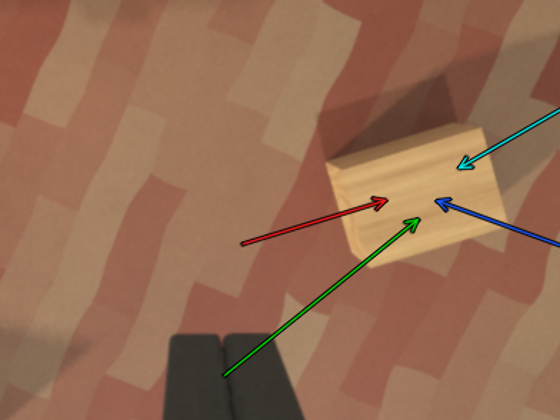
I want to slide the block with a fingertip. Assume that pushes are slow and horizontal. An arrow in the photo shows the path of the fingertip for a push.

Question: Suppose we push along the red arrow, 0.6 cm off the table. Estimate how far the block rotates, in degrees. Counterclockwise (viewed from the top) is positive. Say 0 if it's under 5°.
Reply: 0
